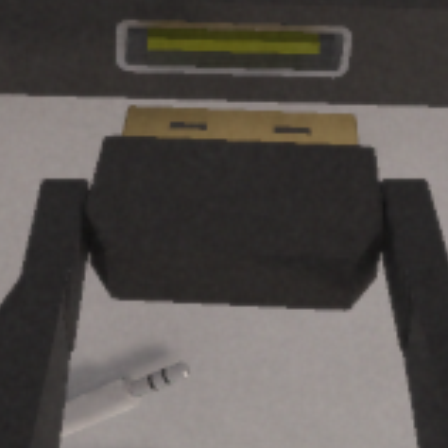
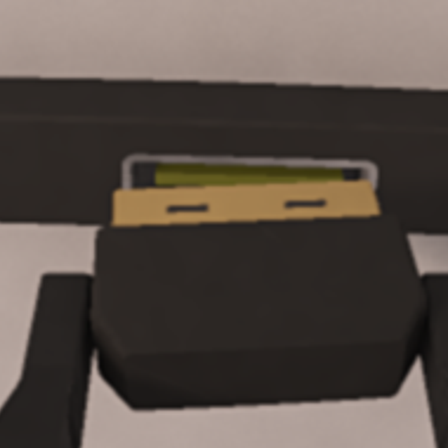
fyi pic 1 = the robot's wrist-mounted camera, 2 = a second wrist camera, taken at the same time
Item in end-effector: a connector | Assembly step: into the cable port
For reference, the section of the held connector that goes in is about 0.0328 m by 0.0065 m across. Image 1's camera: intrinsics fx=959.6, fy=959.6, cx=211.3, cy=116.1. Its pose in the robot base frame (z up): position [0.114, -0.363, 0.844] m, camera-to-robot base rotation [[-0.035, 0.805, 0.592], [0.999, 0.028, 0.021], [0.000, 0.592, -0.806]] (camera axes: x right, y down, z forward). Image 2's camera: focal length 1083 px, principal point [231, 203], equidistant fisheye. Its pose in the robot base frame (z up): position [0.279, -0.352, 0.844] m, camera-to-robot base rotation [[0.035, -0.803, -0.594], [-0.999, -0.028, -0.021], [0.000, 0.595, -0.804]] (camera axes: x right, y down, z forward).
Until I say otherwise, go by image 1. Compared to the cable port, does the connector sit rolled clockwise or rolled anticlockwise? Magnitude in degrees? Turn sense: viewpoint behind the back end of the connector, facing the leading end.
2° anticlockwise
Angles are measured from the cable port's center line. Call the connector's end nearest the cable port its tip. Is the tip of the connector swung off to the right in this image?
Yes.
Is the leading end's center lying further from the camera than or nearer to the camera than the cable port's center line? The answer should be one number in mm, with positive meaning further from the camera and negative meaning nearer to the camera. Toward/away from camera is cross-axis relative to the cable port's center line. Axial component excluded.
5.6
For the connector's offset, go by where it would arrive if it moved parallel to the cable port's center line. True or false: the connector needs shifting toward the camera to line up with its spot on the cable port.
True
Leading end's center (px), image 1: [241, 126]
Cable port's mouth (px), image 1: [233, 49]
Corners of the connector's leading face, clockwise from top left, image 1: [127, 104], [357, 113], [353, 149], [129, 139]
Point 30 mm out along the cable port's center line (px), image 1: [237, 176]
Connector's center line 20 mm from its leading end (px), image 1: [234, 220]
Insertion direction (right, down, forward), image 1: [0.00, -0.59, 0.81]
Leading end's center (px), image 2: [243, 204]
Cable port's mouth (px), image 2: [249, 184]
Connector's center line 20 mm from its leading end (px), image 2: [256, 310]
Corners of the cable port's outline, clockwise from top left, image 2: [129, 161], [370, 168], [364, 207], [130, 201]
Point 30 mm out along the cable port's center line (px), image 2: [252, 333]
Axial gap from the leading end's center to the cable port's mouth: 12.2 mm
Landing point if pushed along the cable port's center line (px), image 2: [242, 151]
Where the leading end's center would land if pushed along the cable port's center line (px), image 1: [239, 79]
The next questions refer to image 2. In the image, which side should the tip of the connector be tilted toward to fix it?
Right
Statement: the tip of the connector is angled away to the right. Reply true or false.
false
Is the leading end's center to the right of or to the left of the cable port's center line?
Left
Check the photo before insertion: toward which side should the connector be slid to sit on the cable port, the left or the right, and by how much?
The right, 0.8 mm
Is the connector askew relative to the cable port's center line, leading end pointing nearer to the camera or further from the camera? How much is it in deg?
0°
